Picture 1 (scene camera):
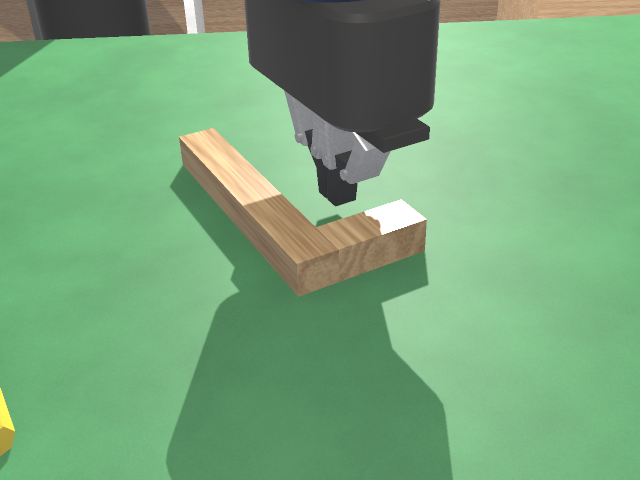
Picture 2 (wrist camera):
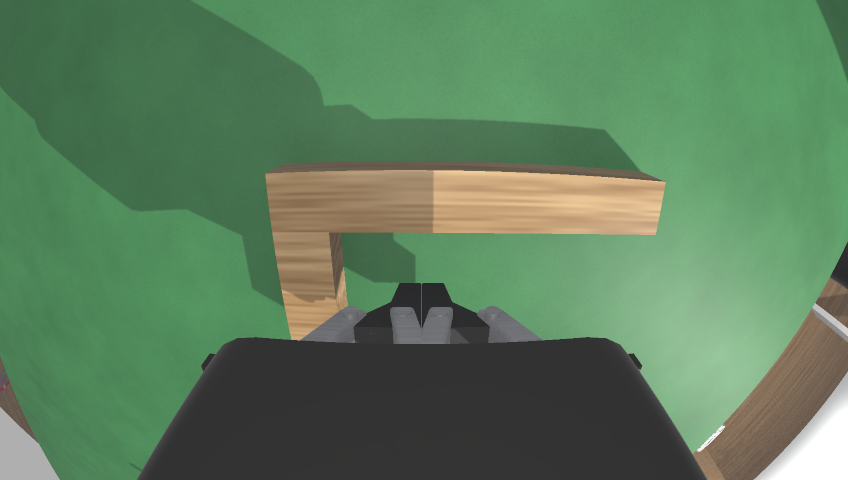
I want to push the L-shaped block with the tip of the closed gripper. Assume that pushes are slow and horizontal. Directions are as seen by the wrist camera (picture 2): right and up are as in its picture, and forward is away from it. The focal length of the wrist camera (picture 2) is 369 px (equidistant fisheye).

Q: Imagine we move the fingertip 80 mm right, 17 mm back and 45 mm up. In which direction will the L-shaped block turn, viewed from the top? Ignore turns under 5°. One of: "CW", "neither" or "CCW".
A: CCW
